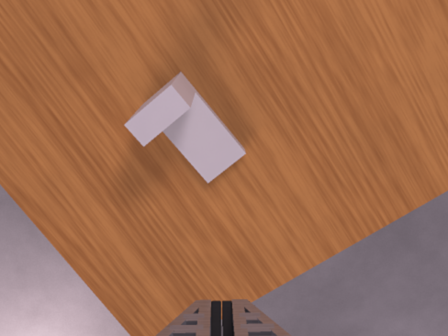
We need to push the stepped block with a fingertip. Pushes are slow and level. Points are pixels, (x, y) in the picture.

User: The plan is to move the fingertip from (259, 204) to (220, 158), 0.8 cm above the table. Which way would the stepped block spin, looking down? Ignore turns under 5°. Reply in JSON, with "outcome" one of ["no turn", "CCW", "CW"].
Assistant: {"outcome": "no turn"}
